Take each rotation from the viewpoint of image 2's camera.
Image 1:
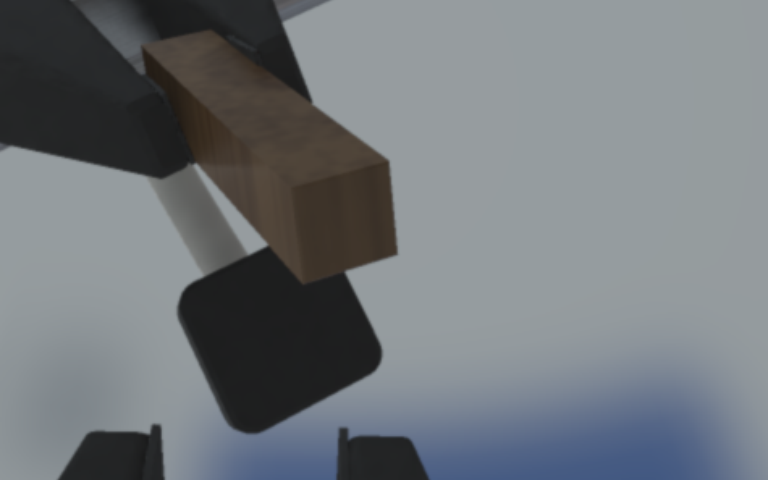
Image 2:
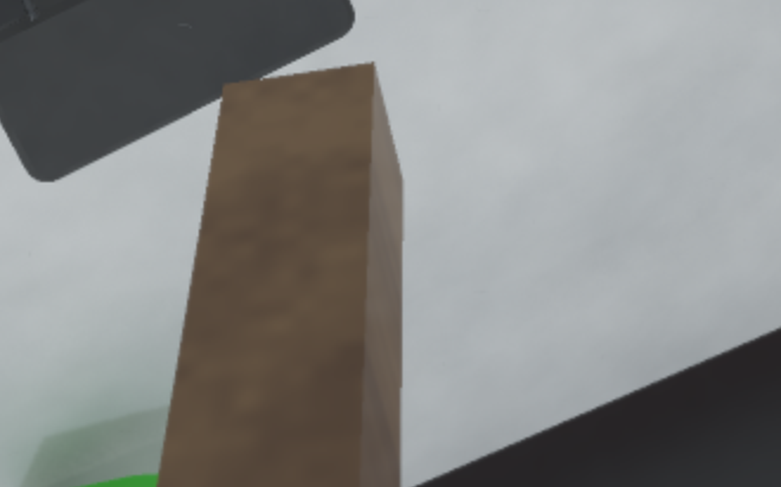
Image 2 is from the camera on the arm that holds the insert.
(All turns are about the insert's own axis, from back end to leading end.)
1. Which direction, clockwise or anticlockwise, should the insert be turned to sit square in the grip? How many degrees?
13° clockwise
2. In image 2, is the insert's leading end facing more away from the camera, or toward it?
away
